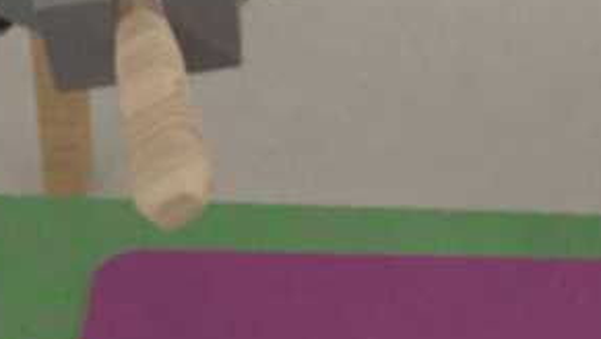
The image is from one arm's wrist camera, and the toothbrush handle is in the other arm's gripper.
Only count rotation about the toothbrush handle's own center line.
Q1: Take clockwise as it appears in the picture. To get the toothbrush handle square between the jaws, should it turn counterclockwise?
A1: no
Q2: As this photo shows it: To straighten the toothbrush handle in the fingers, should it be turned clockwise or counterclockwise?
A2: clockwise
